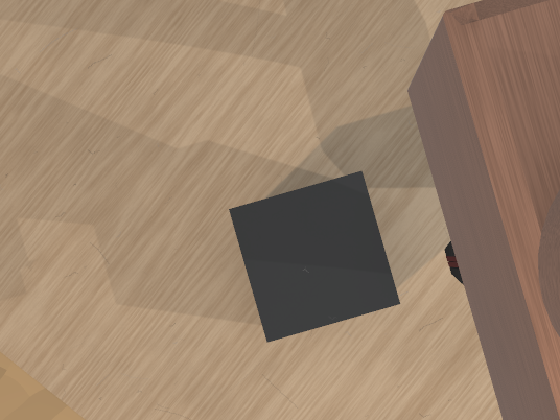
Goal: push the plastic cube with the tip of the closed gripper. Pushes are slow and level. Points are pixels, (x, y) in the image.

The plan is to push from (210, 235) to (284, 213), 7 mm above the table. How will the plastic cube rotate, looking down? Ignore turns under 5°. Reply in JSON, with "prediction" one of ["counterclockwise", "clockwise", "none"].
{"prediction": "clockwise"}
